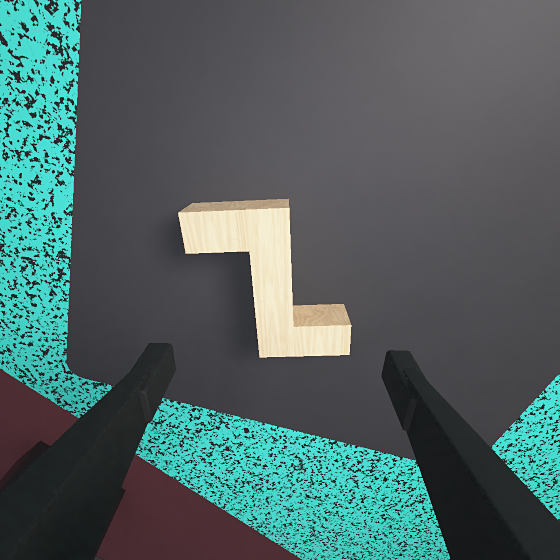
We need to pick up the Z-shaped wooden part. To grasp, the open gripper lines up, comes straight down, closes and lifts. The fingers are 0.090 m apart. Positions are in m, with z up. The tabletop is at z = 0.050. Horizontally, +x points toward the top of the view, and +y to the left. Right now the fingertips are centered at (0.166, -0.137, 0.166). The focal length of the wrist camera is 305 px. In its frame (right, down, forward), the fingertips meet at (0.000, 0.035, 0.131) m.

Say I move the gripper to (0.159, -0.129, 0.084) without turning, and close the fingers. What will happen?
The fingers miss it, and close on air.
